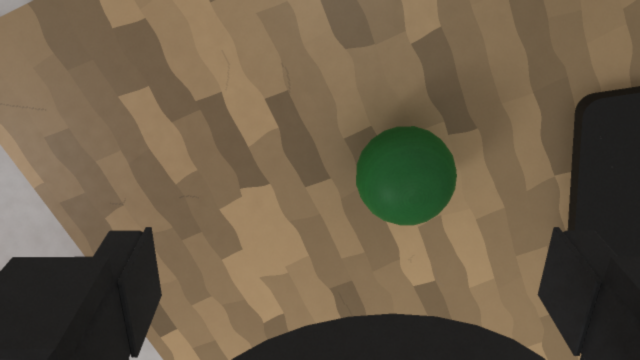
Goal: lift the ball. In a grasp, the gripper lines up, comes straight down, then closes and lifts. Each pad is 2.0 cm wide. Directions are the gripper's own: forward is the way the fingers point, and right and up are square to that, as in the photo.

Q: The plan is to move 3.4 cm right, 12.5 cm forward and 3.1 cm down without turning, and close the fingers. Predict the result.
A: It's held firmly, and lifts cleanly.
